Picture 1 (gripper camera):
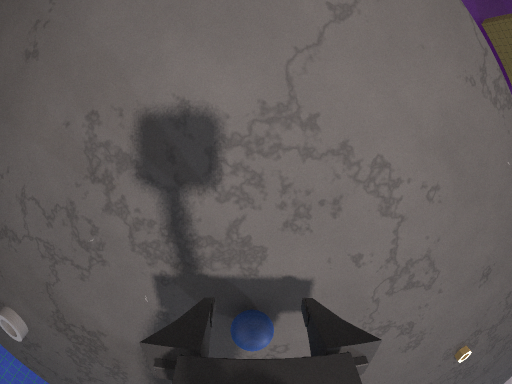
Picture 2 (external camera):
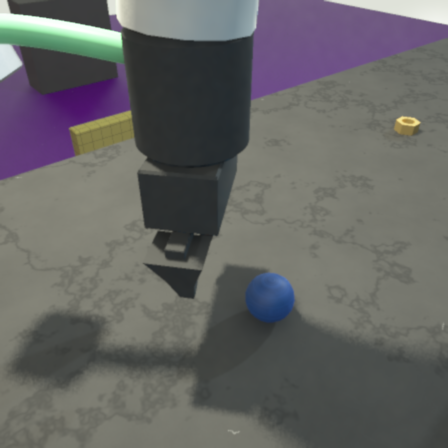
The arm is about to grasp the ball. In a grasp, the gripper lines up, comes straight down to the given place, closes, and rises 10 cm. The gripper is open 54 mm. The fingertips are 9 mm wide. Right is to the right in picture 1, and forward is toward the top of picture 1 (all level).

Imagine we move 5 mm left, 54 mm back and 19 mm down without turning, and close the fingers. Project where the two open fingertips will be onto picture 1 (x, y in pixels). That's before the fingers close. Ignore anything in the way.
[217, 334] and [285, 334]

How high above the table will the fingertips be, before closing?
20 mm

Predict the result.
It's held firmly, and lifts cleanly.

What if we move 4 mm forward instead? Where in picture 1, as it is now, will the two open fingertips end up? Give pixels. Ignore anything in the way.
[214, 297] and [302, 298]

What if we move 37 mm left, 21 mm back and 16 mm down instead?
[170, 305] and [243, 310]

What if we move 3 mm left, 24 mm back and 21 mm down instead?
[216, 306] and [289, 307]

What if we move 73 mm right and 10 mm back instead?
[329, 308] and [397, 300]

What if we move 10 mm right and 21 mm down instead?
[232, 281] and [310, 281]
